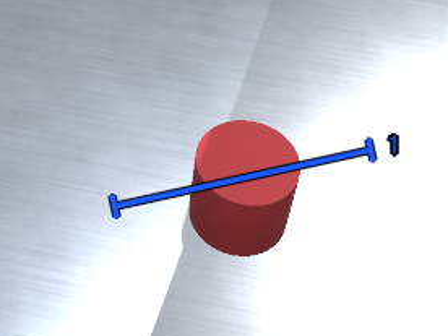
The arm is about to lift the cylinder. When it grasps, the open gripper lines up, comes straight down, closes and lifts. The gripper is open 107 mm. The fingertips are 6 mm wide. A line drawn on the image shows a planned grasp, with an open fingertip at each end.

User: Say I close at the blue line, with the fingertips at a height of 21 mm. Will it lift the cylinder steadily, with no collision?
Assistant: Yes
